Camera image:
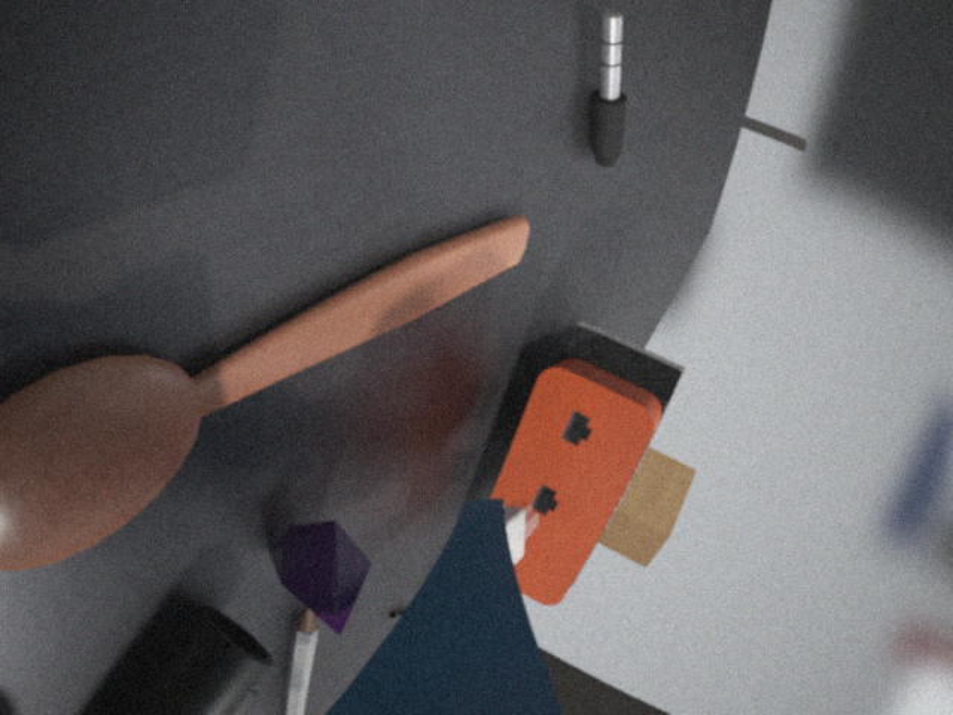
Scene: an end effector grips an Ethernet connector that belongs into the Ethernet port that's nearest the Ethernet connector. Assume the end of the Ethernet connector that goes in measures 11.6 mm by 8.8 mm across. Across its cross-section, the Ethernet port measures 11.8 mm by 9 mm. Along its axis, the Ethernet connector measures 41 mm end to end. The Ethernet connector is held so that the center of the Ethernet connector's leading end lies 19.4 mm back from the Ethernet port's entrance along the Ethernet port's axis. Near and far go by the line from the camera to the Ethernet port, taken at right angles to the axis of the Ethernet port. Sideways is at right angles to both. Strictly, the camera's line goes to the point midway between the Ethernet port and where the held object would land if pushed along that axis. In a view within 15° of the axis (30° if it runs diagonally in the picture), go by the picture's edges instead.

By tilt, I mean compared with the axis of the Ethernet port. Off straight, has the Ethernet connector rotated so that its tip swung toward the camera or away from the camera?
Away from the camera
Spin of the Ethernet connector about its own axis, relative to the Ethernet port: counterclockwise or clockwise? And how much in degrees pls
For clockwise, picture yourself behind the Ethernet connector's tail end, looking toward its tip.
23° counterclockwise
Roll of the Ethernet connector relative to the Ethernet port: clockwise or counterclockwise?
Counterclockwise
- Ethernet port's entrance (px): [543, 500]
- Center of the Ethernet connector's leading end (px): [523, 517]
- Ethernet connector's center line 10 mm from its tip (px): [513, 525]
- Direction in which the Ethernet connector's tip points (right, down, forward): [0.41, 0.01, 0.91]
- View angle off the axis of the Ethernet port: 32°
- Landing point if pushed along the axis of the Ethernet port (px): [542, 495]
